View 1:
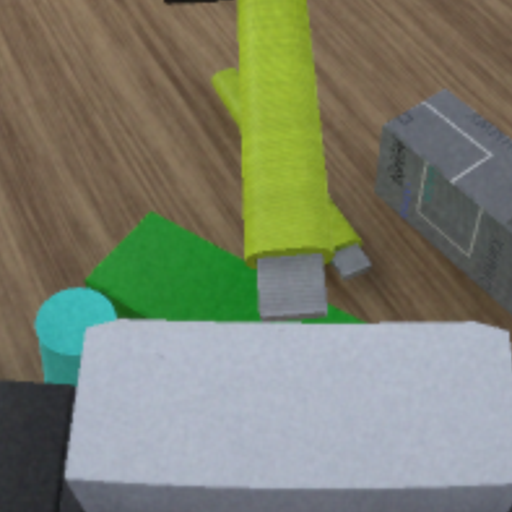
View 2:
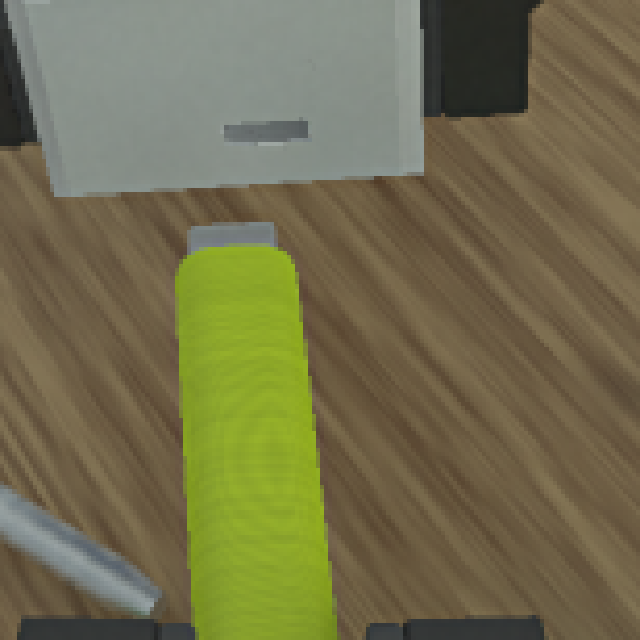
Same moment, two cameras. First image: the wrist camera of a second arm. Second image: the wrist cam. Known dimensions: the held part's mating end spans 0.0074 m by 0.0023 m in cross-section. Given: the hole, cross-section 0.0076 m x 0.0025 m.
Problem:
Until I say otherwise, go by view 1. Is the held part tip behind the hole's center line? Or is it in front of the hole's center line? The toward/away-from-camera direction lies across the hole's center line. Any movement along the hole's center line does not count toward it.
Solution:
Behind
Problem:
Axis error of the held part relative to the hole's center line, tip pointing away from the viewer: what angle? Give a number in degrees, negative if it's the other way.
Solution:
13
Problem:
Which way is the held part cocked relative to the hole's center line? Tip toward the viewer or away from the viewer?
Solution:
Away
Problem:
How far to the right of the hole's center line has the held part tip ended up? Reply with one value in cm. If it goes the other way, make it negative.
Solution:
0.32
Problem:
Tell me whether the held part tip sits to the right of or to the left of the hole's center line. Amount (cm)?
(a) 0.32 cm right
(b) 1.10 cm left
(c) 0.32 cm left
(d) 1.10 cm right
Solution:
a
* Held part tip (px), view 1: (293, 317)
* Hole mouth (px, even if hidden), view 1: (261, 402)
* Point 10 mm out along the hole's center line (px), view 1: (264, 318)
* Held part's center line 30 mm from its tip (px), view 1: (277, 80)
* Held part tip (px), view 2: (232, 234)
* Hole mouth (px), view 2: (266, 133)
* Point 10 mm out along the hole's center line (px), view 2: (267, 213)
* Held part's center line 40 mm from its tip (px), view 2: (260, 575)
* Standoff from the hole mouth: 1.09 cm
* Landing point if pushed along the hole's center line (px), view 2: (233, 146)
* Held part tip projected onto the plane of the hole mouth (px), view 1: (292, 408)
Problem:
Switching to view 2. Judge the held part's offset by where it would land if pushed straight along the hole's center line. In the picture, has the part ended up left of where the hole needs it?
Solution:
Yes
